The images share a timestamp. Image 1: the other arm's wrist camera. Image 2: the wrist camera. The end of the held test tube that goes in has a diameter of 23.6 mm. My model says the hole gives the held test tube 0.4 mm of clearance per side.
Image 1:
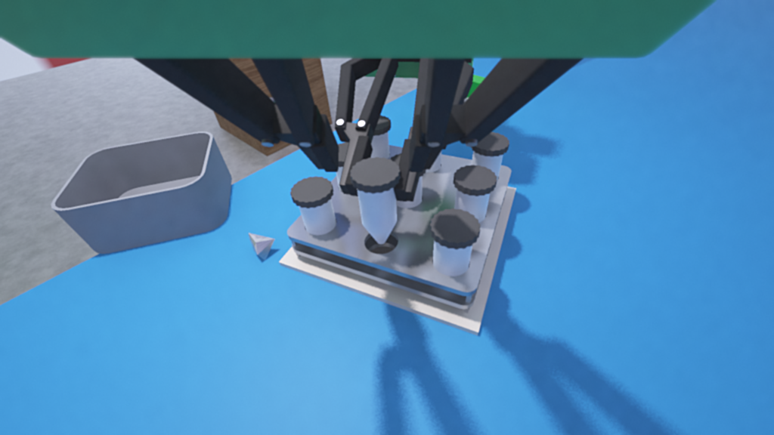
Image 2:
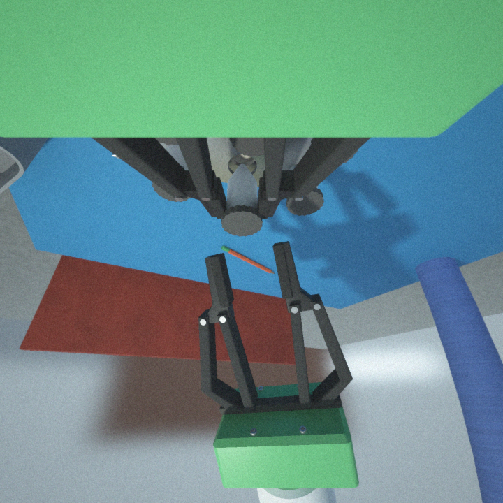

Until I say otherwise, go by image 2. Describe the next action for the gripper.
It's lined up and straight, so push it straight in.
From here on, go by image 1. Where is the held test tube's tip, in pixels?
x=381, y=241
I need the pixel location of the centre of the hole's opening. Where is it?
x=381, y=241
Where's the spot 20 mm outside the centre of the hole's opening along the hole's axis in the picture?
x=379, y=221
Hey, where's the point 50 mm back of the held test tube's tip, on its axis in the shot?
x=376, y=185
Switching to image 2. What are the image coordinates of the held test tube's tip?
x=242, y=166
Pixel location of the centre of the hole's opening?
x=242, y=166
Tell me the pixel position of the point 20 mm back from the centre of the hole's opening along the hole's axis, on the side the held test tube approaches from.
x=242, y=183
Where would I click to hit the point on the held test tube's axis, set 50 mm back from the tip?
x=242, y=212
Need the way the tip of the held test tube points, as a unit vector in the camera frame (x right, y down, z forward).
[-0.01, -0.86, 0.51]
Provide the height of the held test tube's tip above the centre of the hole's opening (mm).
0 mm
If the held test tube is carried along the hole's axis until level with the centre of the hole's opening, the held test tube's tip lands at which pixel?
x=242, y=166
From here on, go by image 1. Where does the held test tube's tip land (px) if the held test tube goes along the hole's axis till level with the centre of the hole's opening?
x=381, y=241
